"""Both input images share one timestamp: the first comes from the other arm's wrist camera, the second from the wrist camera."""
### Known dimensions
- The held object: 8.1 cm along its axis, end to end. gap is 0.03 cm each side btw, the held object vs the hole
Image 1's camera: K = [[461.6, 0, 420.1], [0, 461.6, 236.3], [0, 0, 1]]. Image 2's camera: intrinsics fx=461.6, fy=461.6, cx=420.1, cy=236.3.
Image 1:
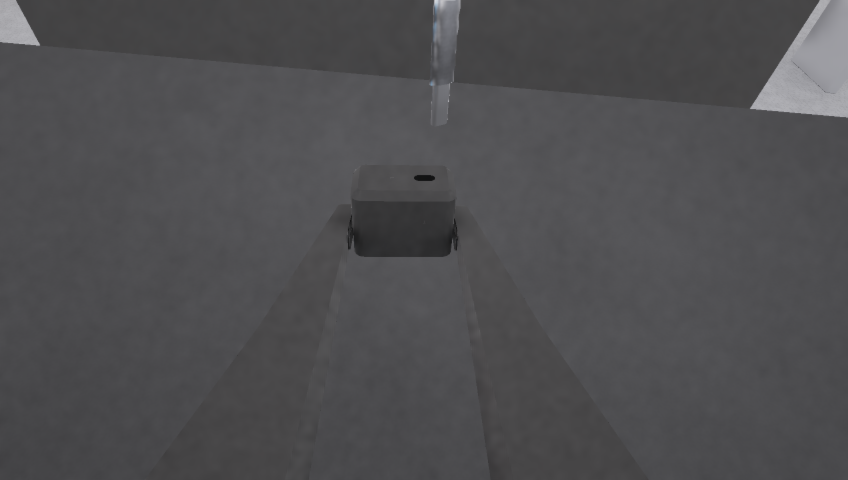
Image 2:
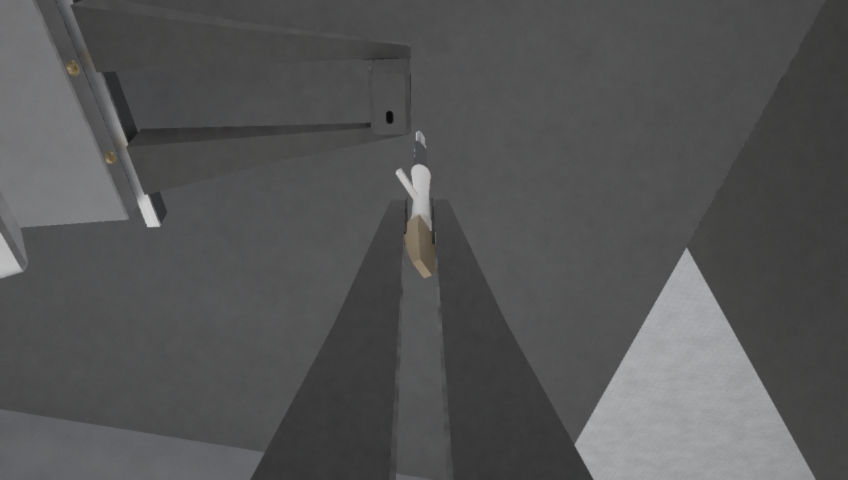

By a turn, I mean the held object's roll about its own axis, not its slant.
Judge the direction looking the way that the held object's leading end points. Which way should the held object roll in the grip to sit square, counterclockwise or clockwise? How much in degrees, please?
clockwise, 29°
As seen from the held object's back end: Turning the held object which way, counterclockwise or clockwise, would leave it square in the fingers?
clockwise
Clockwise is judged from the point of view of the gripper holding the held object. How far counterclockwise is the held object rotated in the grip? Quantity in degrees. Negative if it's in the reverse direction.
29
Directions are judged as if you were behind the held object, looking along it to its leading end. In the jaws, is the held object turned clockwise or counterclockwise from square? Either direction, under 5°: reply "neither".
counterclockwise
